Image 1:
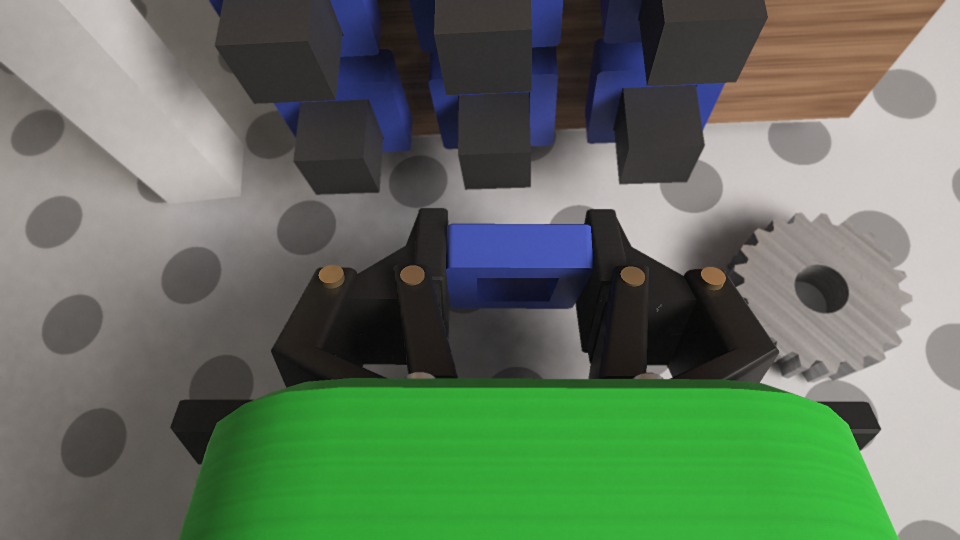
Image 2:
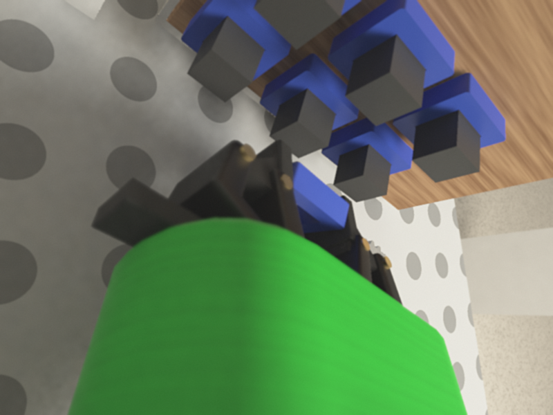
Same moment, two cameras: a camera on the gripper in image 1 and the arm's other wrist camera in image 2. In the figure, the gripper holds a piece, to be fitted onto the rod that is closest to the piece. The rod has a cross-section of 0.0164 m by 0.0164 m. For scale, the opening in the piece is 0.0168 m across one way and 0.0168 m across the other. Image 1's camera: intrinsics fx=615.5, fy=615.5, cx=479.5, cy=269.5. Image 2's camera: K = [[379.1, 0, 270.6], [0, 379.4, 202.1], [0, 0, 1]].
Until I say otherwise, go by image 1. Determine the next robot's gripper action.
Roll the piece 4.8° counterclockwise, as seen from its rear end. Move the piece 4.0 mm left and 0.9 mm to the far side. Then push it straight on.

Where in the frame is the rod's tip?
[496, 172]

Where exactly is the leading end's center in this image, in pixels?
[514, 249]

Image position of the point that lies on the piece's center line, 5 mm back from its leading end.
[515, 270]

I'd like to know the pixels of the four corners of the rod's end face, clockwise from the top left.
[458, 154], [531, 152], [530, 187], [464, 189]

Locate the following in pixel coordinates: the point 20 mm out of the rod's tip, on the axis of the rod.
[496, 250]

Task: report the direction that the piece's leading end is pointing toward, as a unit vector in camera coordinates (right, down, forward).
[0.00, -0.94, 0.33]

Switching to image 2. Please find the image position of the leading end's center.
[294, 190]

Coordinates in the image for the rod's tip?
[298, 141]

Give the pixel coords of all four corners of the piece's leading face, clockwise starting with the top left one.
[240, 176], [298, 159], [350, 205], [291, 214]

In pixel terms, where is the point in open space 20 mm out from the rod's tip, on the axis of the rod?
[285, 184]

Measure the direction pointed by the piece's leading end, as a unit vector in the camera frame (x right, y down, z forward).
[0.28, -0.86, 0.42]

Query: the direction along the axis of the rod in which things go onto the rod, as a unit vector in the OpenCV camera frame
[0.26, -0.86, 0.44]

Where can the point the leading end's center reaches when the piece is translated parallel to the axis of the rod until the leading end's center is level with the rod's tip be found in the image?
[306, 146]

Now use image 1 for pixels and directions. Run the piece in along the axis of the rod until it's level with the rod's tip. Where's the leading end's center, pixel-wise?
[513, 169]

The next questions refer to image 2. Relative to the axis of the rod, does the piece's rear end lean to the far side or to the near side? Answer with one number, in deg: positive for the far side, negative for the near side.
+1.2
